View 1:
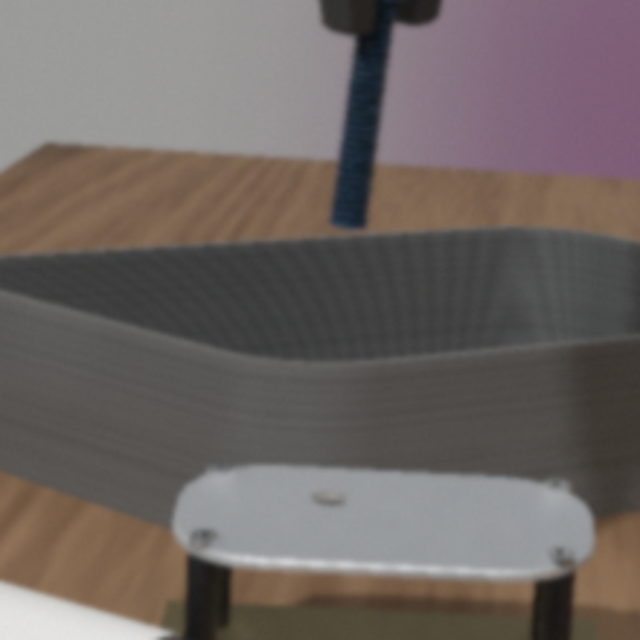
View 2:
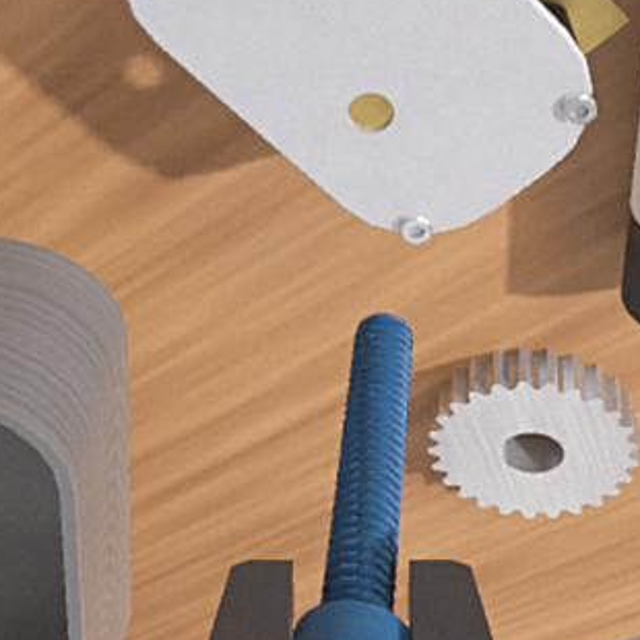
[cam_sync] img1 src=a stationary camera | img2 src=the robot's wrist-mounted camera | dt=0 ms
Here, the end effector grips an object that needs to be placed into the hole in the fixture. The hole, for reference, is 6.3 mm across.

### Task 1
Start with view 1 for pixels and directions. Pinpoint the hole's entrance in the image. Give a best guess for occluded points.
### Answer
(331, 497)
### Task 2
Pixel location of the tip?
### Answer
(347, 225)
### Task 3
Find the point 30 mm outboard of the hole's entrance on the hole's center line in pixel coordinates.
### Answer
(340, 314)
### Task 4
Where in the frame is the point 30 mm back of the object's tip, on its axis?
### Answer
(374, 32)
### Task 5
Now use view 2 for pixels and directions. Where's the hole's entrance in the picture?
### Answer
(370, 113)
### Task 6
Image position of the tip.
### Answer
(384, 334)
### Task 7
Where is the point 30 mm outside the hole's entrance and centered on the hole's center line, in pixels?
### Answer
(375, 254)
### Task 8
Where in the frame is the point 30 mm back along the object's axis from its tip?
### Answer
(359, 576)
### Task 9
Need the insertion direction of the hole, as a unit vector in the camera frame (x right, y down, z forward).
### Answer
[0.00, -0.49, 0.87]
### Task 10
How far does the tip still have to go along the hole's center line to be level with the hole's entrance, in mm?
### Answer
44.6 mm
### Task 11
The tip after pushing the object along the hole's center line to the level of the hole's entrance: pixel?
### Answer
(375, 105)
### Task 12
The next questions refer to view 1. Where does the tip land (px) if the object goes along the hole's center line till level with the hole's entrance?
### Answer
(333, 501)
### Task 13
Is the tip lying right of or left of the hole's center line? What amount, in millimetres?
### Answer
Right, 0.4 mm
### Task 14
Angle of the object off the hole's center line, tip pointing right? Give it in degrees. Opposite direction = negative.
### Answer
-5
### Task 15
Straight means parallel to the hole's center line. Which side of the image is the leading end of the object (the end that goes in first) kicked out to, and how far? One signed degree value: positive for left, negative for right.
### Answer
5°
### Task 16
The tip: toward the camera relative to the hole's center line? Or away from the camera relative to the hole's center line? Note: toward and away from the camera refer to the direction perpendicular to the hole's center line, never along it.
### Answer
Toward
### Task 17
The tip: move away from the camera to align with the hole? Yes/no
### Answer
Yes
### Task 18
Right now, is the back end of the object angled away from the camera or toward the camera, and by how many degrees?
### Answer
Away from the camera, 3 degrees
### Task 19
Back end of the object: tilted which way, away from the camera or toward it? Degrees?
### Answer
Away from the camera, 3°
